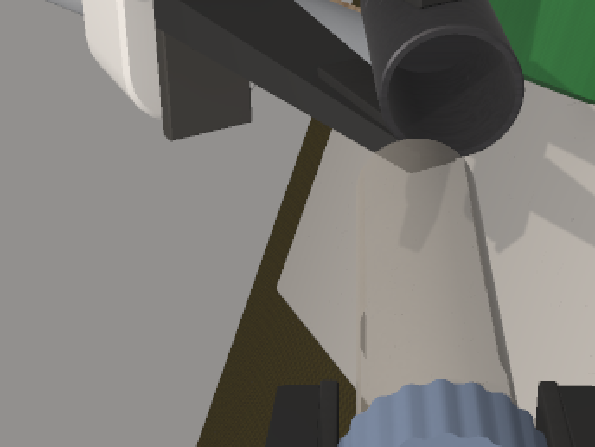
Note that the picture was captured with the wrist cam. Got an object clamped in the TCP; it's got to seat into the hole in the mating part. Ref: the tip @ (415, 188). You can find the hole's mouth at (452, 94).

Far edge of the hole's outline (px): (466, 149)
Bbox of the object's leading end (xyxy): [362, 141, 468, 234]
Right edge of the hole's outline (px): (514, 77)
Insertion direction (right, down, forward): [-0.04, -0.42, 0.91]
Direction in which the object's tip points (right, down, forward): [0.02, -0.42, 0.91]
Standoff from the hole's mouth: 1.1 mm
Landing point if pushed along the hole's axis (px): (414, 185)
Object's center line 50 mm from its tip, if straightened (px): (457, 377)
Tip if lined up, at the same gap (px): (453, 97)
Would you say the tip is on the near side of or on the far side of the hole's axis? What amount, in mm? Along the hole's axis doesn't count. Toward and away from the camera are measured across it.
Far side, 14.6 mm
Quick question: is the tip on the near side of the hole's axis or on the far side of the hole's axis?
Far side
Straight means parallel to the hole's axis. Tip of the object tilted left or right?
Right
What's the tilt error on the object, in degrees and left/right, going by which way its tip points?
3.5° right
